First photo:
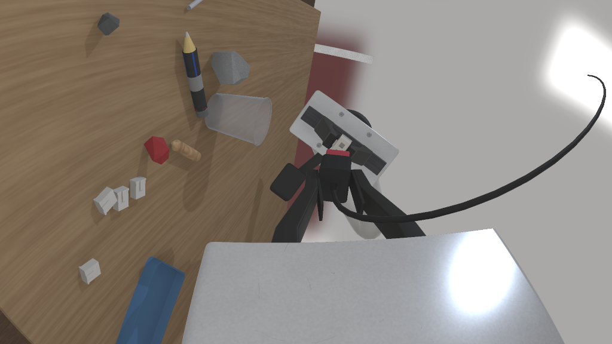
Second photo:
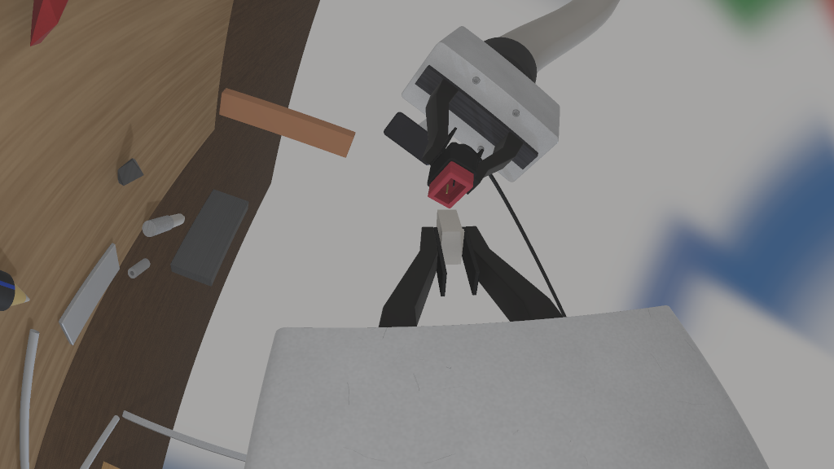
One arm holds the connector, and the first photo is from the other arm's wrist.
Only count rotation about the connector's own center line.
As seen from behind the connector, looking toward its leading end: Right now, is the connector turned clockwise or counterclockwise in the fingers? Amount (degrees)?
0 deg
